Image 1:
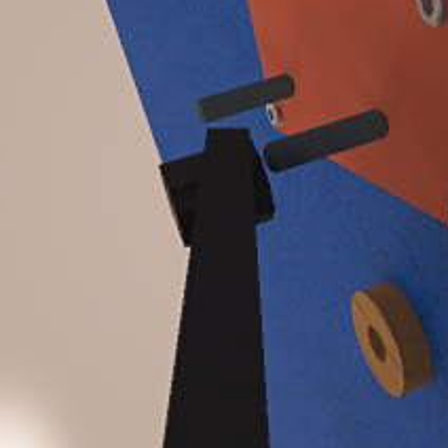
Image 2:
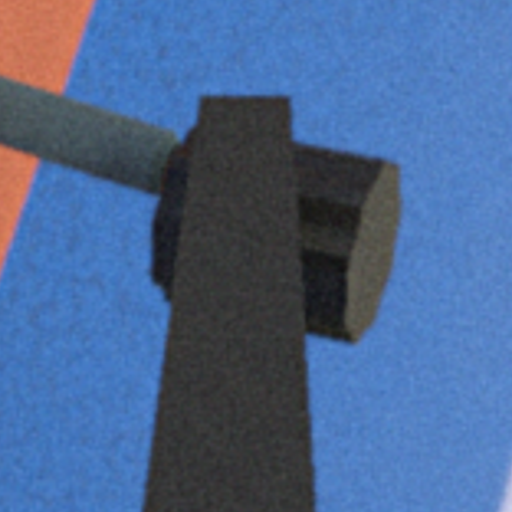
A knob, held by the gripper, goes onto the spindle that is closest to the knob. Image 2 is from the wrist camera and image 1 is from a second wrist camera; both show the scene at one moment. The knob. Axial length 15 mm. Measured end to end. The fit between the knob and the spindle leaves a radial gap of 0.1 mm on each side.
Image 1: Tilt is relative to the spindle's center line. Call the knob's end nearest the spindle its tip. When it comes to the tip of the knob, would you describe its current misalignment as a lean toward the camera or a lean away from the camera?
Toward
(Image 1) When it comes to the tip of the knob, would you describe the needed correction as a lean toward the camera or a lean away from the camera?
Away
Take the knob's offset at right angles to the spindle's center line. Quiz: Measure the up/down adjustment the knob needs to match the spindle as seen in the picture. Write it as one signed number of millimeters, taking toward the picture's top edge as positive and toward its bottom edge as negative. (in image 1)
+2 mm
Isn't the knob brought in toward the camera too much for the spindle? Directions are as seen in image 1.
Yes
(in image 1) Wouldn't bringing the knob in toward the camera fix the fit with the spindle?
No
